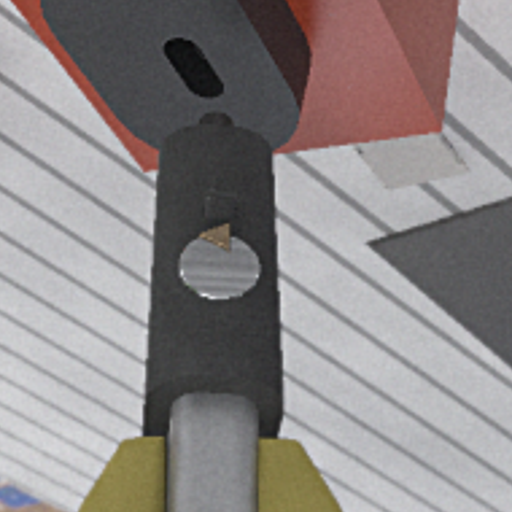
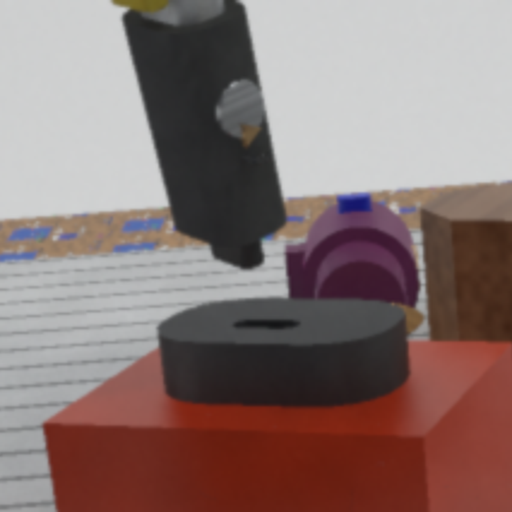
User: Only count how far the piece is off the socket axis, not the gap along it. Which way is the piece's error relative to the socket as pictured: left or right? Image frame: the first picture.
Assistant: Right
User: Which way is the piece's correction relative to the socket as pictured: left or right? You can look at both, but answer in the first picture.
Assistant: Left
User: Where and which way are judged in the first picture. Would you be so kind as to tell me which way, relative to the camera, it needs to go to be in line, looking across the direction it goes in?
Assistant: Away from the camera
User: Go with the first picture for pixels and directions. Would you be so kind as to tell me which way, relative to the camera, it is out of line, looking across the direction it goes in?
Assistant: Toward the camera
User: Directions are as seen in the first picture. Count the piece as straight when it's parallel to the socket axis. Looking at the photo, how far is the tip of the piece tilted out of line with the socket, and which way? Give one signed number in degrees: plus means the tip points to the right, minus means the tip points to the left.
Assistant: -10°
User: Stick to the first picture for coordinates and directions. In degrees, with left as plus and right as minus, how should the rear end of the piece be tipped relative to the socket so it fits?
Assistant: +10°
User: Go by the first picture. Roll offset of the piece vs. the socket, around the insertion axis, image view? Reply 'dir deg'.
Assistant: cw 30
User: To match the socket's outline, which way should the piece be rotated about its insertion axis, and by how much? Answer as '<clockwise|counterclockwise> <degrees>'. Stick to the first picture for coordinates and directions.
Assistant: counterclockwise 30
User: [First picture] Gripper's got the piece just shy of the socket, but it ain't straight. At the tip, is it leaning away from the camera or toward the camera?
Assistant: Away
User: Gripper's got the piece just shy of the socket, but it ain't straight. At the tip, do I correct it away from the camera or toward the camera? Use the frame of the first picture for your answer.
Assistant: Toward
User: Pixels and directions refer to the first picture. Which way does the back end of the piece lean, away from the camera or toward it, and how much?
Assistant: Toward the camera, 7 degrees.
